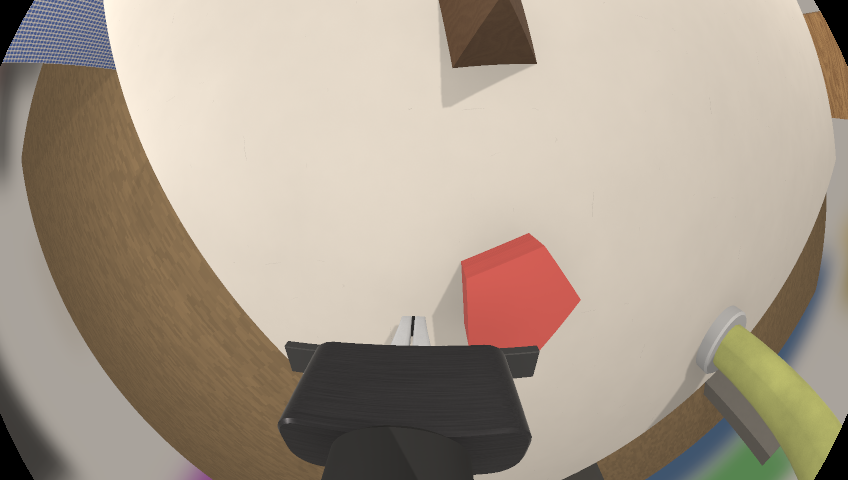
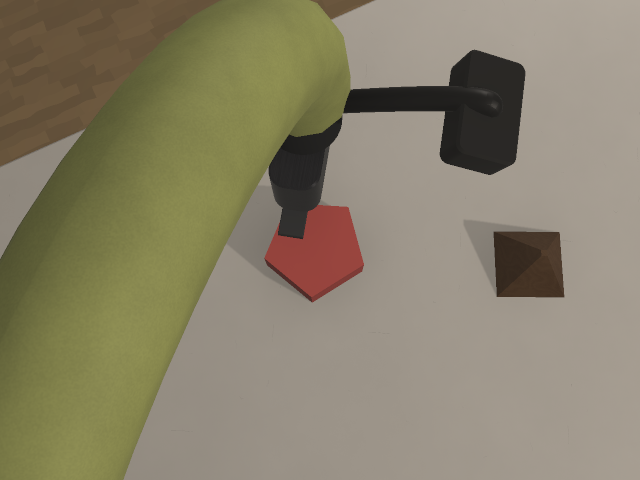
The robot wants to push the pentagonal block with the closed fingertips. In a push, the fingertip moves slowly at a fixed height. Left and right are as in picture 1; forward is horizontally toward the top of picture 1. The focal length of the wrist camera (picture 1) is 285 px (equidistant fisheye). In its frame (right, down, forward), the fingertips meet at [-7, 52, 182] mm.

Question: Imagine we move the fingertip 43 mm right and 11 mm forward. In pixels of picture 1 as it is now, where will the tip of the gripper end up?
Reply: [480, 304]

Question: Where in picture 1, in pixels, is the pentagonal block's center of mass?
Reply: [515, 298]

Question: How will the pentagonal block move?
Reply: It slides along with almost no turn.

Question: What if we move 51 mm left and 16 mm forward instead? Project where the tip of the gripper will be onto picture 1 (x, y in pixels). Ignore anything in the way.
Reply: [335, 295]
